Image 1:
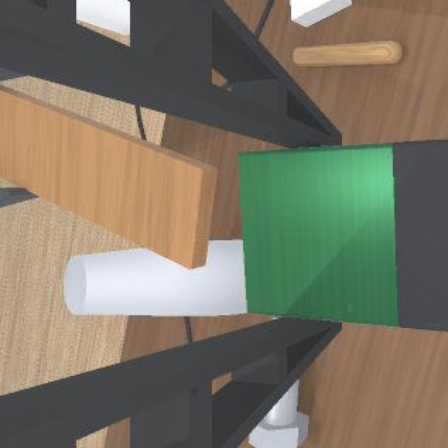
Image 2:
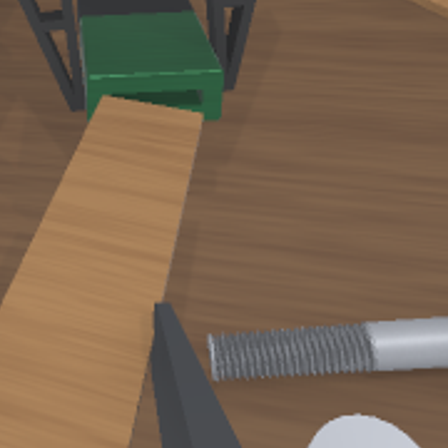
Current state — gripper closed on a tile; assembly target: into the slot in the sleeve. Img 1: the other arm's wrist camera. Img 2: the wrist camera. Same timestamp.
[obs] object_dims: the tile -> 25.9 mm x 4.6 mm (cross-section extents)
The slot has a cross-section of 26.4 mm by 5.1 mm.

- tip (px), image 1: (204, 219)
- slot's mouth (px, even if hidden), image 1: (266, 230)
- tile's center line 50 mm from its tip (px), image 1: (72, 162)
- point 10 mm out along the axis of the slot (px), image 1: (235, 230)
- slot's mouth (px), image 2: (155, 99)
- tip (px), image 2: (151, 111)
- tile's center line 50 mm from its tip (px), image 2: (103, 247)
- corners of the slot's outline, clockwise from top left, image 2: (107, 94), (203, 89), (202, 105), (107, 109)
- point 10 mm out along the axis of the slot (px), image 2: (160, 119)
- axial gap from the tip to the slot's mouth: 14.2 mm
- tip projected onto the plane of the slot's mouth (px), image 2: (144, 83)
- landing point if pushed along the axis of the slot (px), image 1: (249, 220)

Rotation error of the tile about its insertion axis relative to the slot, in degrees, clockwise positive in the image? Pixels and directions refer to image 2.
+4.1

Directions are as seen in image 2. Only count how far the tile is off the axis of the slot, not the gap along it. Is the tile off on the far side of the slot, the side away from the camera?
No

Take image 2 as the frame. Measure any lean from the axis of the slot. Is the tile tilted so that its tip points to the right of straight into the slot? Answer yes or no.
yes

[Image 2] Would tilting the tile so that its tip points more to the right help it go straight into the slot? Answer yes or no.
no

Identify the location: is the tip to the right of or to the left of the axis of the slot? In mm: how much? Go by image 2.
left, 1.7 mm

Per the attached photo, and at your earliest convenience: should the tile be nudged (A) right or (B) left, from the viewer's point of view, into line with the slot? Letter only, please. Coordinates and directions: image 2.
A
